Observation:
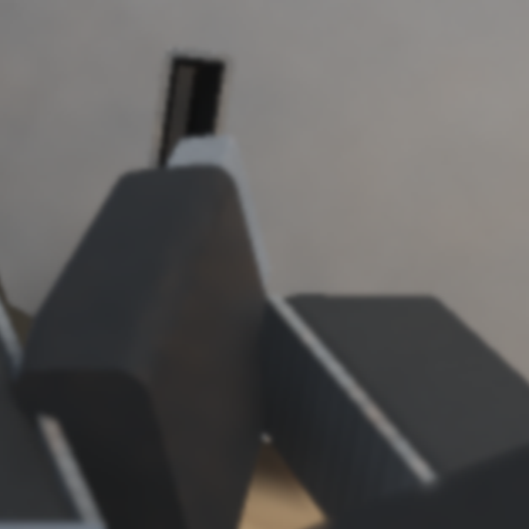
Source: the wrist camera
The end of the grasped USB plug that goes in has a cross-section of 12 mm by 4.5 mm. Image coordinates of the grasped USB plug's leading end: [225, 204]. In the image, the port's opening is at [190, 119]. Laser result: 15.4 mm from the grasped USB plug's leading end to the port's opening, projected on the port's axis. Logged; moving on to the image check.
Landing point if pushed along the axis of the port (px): [203, 130]
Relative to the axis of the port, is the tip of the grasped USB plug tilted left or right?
Right
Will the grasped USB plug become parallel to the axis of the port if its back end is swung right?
Yes
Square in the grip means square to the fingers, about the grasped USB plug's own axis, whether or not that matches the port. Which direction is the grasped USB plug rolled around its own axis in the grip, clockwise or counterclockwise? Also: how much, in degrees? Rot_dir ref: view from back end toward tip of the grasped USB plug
Counterclockwise, 22°
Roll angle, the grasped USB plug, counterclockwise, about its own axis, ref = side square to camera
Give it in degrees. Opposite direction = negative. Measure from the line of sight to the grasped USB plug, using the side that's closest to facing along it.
32
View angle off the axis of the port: 23°
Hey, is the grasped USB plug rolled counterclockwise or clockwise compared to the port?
Counterclockwise
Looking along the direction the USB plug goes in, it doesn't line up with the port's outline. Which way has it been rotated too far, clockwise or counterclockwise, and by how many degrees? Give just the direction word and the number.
counterclockwise 21
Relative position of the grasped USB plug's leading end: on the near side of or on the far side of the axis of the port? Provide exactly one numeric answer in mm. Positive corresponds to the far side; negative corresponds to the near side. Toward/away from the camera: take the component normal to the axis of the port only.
1.4
